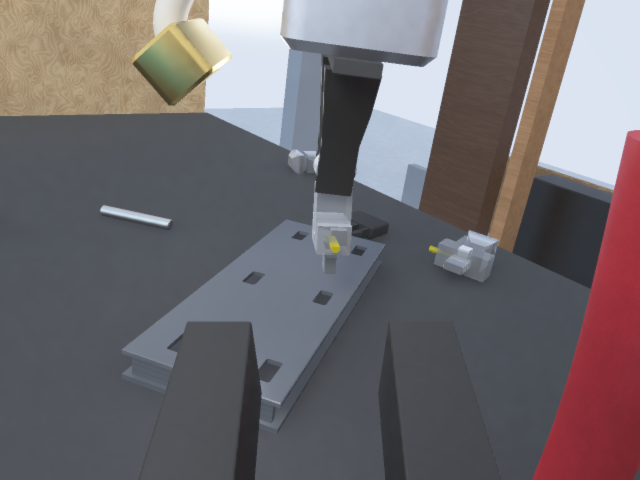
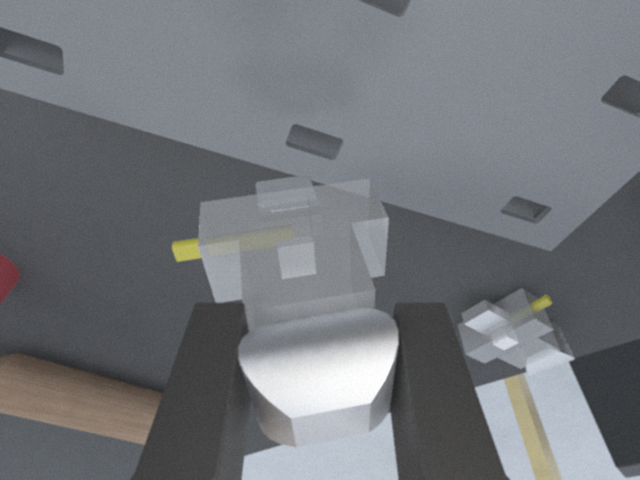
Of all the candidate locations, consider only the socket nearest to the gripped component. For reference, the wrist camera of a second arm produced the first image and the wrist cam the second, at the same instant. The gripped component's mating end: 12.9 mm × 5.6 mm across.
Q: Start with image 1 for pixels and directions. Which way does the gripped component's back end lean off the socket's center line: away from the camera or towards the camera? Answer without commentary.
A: away
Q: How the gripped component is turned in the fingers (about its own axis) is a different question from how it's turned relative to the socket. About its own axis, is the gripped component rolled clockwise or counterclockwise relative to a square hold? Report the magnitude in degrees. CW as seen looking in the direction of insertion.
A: counterclockwise, 3 degrees
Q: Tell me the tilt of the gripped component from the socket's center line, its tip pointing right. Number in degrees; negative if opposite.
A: 5
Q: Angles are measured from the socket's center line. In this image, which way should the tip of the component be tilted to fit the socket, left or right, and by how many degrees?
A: Left, 5 degrees
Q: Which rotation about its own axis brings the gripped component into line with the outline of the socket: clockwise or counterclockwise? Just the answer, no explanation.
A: clockwise
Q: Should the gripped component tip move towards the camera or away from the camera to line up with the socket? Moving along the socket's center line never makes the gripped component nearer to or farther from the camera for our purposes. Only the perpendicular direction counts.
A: away
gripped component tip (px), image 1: [328, 270]
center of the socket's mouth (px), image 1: [323, 297]
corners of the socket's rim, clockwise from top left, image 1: [321, 289], [334, 293], [325, 305], [311, 301]
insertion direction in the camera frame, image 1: [-0.13, 0.91, 0.39]
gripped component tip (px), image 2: [283, 187]
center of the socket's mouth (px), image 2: [314, 142]
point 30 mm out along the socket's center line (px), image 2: [313, 217]
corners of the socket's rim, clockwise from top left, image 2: [292, 122], [344, 139], [334, 161], [284, 145]
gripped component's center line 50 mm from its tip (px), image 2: [321, 371]
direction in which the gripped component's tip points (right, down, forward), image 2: [-0.18, -0.65, 0.74]
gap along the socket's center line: 19.5 mm
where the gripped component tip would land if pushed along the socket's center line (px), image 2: [288, 142]
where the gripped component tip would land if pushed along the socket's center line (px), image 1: [323, 304]
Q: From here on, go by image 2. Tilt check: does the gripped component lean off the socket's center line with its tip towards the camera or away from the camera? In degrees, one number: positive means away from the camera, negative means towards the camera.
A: 5
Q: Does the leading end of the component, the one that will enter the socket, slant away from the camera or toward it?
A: away
